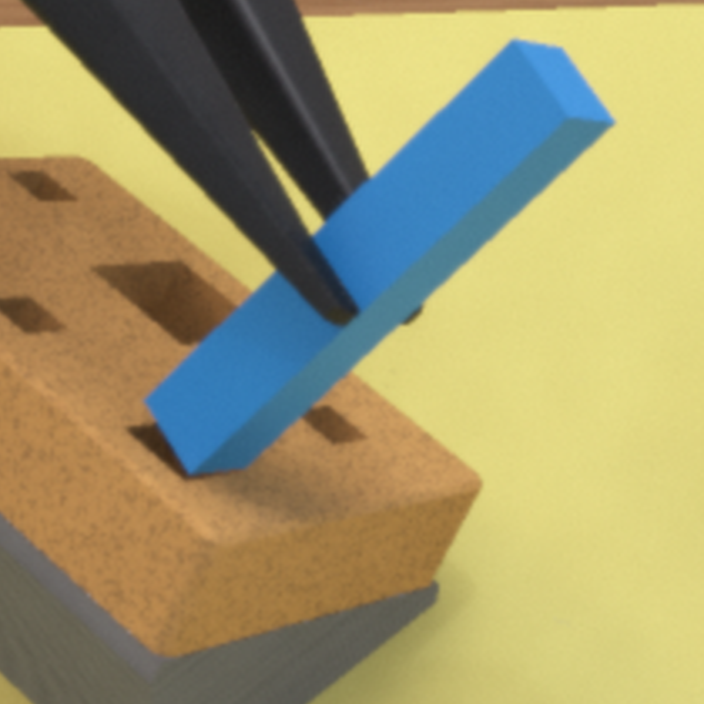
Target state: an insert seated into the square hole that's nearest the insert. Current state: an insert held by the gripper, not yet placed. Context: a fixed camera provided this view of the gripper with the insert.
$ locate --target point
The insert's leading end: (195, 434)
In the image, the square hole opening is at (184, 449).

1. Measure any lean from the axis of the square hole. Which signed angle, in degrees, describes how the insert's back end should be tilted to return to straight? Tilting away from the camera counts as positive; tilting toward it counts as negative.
+7°
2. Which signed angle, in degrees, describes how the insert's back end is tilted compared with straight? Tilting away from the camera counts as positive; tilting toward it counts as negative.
-7°
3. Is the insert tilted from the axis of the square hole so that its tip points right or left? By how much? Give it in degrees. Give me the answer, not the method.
Left, 18 degrees
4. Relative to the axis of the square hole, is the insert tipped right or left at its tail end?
Right
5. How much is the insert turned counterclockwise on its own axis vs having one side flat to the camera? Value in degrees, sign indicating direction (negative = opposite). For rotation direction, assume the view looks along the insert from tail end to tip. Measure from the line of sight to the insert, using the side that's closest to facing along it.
-23
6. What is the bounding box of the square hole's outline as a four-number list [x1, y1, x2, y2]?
[122, 418, 245, 482]
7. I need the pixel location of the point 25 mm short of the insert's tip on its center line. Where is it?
(285, 348)
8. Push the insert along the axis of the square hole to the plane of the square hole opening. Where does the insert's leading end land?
(187, 449)
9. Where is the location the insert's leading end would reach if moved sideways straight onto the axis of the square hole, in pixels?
(191, 434)
